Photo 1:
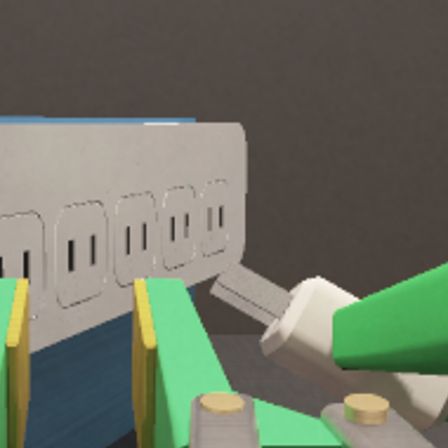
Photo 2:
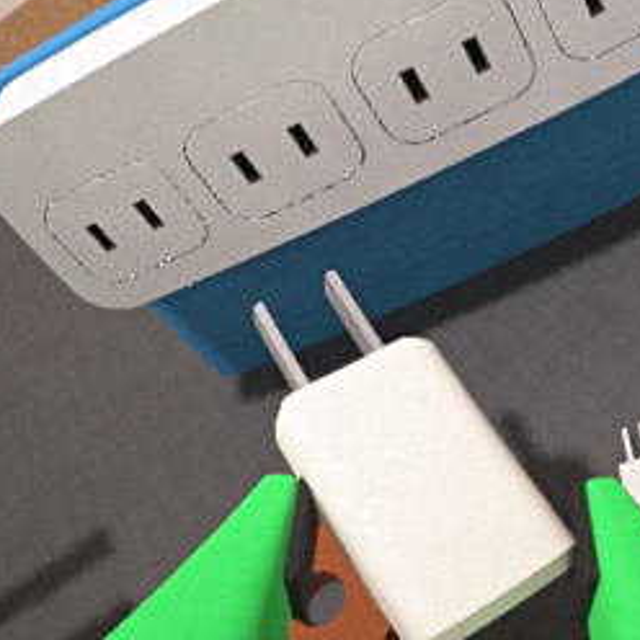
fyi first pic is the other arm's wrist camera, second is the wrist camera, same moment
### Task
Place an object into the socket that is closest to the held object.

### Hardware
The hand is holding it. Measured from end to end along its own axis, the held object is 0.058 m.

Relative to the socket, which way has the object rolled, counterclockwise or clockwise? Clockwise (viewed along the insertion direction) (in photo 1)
clockwise
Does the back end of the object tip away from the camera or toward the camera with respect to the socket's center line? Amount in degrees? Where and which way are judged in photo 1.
away, 20°
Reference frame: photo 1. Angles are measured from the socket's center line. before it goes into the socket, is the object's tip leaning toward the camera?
yes
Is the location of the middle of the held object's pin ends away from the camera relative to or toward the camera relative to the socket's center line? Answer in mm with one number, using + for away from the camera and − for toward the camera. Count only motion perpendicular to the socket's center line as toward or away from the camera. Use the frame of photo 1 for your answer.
+1.8
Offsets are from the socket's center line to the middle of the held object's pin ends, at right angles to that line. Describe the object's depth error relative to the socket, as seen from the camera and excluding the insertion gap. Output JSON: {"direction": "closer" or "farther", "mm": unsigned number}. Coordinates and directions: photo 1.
{"direction": "farther", "mm": 1.8}
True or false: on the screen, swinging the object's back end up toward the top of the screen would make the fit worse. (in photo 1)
False
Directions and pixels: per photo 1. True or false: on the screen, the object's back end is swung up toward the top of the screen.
False
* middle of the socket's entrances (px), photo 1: (82,253)
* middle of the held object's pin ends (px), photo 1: (219,276)
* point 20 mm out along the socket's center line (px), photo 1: (157,257)
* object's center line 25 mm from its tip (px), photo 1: (312,330)
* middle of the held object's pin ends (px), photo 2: (293,295)
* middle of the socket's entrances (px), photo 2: (274,154)
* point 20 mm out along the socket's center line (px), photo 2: (273,220)
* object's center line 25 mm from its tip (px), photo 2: (375,427)
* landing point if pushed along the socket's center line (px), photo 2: (290,166)
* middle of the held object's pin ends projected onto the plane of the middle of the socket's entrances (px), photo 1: (84,268)
